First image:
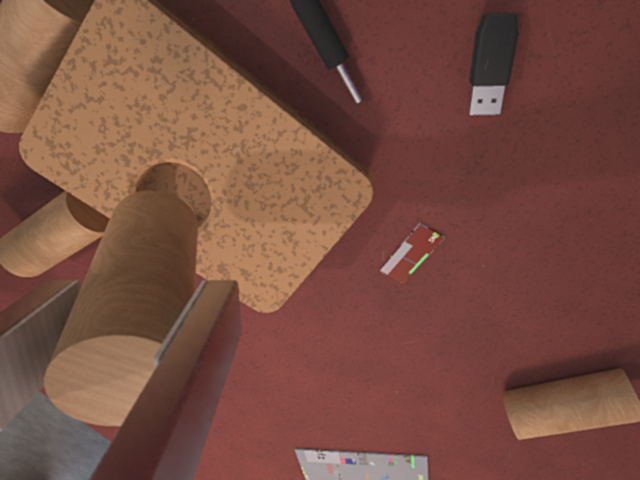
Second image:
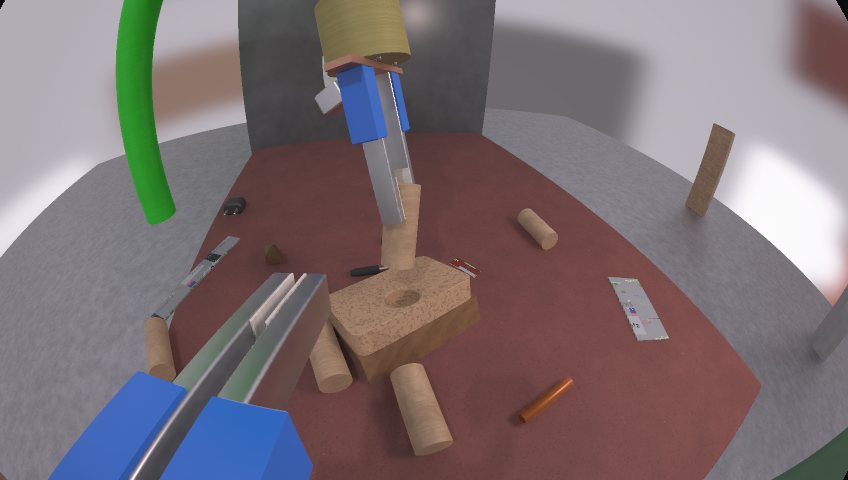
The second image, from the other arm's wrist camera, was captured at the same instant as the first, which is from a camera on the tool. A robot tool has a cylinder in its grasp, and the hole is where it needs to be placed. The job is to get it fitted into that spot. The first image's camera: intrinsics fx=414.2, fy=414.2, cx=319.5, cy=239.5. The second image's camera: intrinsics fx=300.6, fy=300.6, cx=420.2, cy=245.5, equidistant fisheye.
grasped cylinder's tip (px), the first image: [155, 227]
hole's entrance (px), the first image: [172, 200]
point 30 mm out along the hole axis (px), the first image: [148, 224]
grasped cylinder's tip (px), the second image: [397, 263]
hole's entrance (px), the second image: [401, 296]
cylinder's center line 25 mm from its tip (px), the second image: [399, 235]
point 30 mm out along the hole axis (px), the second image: [396, 267]
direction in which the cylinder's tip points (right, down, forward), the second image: [-0.08, 0.96, 0.27]
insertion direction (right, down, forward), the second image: [0.13, 0.92, 0.38]
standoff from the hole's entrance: 31.6 mm
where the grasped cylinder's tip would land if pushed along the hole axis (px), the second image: [403, 294]
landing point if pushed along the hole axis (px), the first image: [179, 201]
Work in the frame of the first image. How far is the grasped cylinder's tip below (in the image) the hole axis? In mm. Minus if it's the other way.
0.5
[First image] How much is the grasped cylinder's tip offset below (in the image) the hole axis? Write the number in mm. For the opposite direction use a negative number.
0.5
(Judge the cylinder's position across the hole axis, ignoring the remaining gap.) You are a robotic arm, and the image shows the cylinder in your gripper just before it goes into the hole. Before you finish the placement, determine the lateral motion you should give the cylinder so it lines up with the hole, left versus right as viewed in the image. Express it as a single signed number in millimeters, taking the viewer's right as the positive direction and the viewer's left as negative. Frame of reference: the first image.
-3.0 mm
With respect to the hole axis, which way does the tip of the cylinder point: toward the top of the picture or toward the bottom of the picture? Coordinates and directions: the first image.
up
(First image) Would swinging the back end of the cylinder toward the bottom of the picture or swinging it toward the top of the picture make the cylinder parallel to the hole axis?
up
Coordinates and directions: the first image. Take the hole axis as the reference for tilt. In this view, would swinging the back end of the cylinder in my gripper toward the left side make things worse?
No
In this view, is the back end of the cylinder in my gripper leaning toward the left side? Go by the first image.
No
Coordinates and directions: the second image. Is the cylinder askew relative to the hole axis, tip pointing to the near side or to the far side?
near side
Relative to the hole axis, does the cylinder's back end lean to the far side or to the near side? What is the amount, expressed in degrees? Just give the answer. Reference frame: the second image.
far side, 5 deg
